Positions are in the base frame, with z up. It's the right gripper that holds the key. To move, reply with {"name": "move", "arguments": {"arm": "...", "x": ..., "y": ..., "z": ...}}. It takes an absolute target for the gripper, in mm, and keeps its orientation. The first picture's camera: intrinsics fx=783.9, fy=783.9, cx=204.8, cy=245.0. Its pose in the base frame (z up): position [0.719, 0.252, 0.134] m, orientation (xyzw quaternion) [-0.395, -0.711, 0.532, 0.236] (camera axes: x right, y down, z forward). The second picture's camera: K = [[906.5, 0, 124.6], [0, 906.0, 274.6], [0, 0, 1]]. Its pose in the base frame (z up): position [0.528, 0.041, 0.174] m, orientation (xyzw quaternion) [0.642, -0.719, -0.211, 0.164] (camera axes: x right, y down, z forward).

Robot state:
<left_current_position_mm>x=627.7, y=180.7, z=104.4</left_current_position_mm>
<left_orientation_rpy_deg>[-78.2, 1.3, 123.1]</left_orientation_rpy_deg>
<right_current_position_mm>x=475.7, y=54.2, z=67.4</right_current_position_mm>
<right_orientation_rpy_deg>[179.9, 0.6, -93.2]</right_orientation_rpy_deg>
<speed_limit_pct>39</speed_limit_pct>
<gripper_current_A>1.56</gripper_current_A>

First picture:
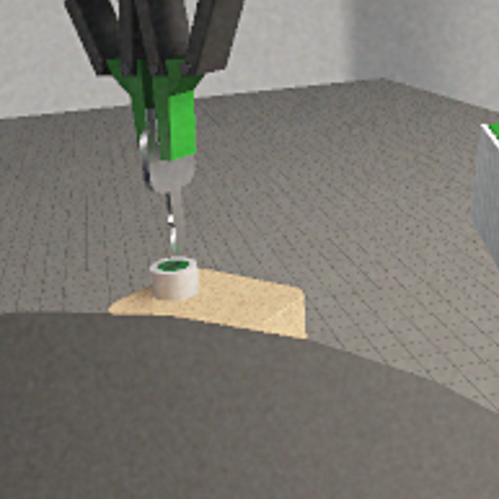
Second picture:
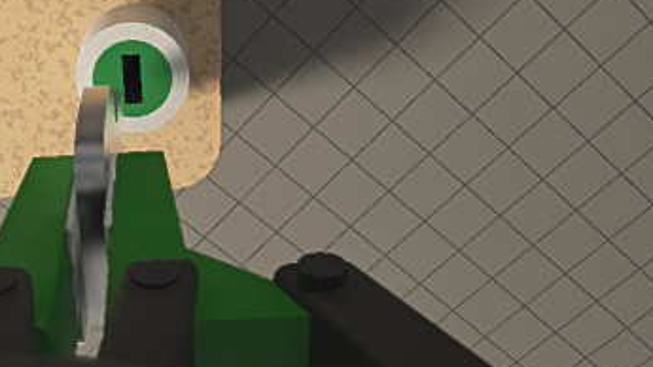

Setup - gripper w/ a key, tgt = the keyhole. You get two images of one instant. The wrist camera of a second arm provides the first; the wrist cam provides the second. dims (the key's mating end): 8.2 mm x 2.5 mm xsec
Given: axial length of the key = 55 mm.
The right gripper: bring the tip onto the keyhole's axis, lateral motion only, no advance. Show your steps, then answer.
Now at x=475.7, y=54.2, z=67.4
Move by x=0.9, y=-3.1, z=0.0
x: 475.7 + 0.9 = 476.6
y: 54.2 - 3.1 = 51.1
z: 67.4 + 0.0 = 67.4
Answer: {"name": "move", "arguments": {"arm": "right", "x": 476.6, "y": 51.1, "z": 67.4}}
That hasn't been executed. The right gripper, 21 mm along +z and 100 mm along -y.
{"name": "move", "arguments": {"arm": "right", "x": 475.7, "y": -45.8, "z": 88.4}}
